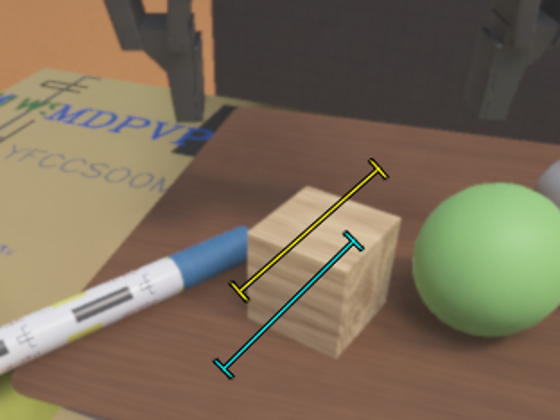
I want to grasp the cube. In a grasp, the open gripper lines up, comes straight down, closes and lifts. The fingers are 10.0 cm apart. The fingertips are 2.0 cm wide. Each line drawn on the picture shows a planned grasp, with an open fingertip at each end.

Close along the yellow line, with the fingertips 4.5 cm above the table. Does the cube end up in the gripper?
No.
